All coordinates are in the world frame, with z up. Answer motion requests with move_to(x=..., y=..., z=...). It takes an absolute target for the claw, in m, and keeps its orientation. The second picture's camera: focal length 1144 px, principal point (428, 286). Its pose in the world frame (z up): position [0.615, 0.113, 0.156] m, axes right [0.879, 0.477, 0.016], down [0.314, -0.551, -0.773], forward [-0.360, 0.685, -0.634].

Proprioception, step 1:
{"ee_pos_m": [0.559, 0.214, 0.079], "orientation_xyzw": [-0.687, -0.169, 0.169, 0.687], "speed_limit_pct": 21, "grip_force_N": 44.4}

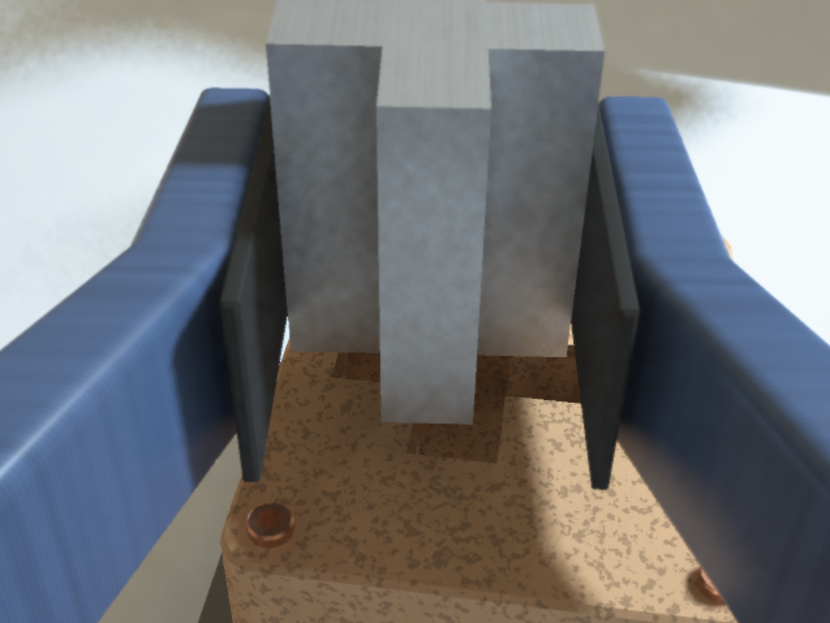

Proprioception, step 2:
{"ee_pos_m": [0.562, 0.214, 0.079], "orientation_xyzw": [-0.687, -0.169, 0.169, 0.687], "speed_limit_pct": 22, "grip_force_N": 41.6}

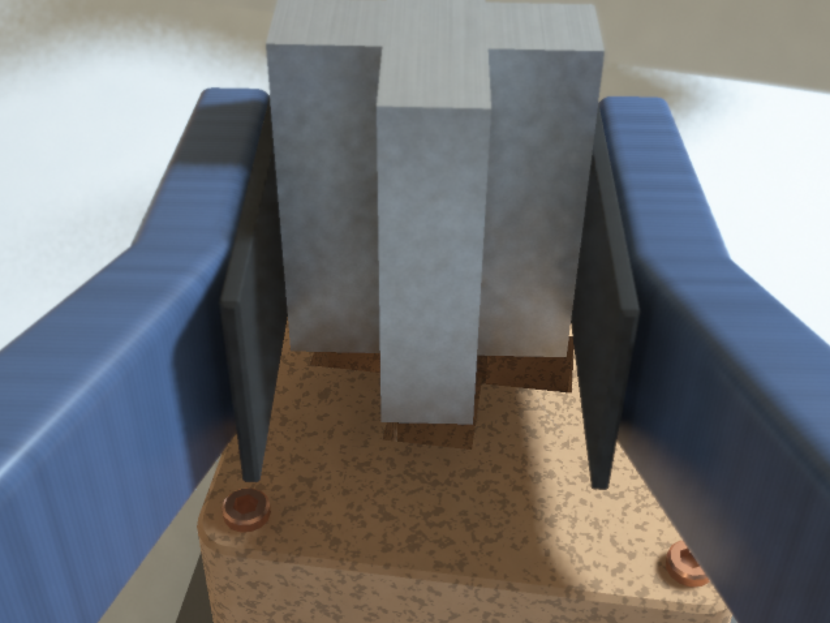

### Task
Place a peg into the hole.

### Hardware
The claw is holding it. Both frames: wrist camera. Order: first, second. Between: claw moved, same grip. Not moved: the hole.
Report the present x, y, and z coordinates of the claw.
[0.562, 0.214, 0.079]

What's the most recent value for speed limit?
22%

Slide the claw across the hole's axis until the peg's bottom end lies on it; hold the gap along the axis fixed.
move_to(x=0.562, y=0.219, z=0.079)
